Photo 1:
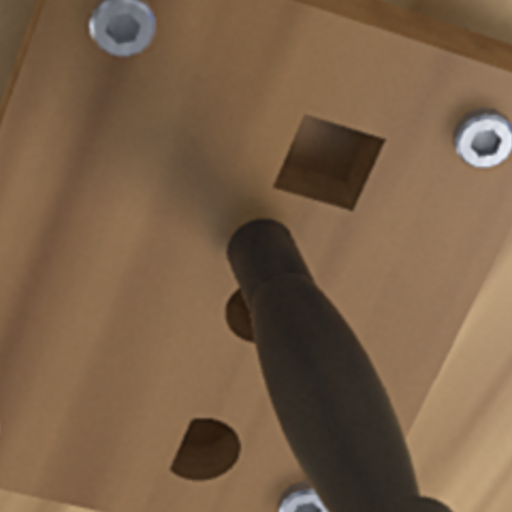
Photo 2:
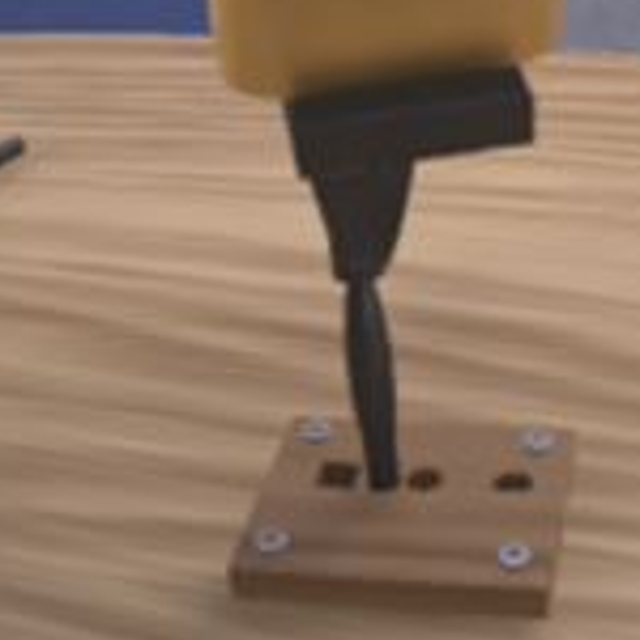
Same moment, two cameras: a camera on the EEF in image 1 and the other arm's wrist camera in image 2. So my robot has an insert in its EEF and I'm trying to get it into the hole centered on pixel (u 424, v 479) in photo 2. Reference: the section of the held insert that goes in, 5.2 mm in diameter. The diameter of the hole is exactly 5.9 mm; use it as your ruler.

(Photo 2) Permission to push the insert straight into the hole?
No. Tilt the insert's back end 9.6 degrees to the near side, pivoting on its tip. Shift the insert 6.2 mm right and 0.9 mm to the far side. Then push it straight in.
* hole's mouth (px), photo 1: [262, 311]
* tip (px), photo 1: [259, 246]
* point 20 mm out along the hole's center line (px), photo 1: [284, 475]
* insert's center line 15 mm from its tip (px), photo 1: [310, 358]
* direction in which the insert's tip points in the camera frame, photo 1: [-0.32, -0.45, 0.83]
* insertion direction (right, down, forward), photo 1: [-0.16, -0.45, 0.88]
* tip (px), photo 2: [384, 484]
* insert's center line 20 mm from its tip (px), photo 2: [370, 367]
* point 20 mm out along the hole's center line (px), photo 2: [413, 373]
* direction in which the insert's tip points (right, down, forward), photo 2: [0.05, 0.89, 0.45]
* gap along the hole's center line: 0.6 mm
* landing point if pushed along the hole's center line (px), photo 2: [384, 487]
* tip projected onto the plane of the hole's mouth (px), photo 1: [258, 242]
